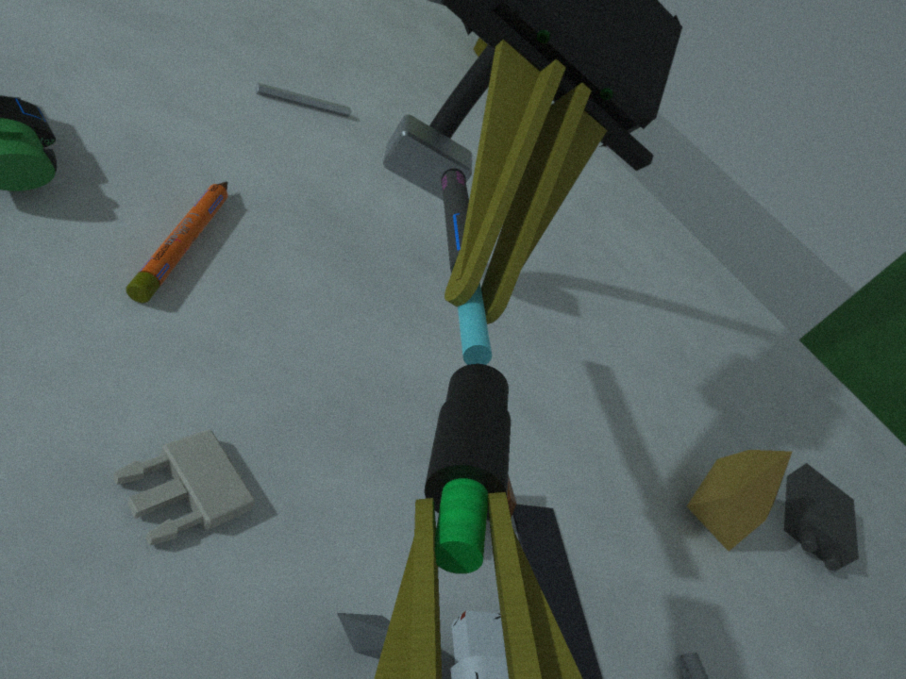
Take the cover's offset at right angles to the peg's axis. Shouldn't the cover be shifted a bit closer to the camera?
Yes
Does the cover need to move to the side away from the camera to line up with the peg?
No
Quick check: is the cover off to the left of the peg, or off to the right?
It's off to the left.
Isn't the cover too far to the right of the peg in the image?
No
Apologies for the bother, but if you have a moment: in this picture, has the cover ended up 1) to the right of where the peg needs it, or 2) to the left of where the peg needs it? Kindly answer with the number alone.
2
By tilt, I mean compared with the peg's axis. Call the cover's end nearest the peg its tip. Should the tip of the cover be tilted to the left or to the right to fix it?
The tip should be tilted to the left.
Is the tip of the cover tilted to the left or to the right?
The tip is tilted to the right.
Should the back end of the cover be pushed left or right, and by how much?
Right, 9°
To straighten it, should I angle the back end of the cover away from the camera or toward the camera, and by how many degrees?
Away from the camera, 5 degrees
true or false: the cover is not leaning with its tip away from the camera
false
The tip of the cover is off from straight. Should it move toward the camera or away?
toward
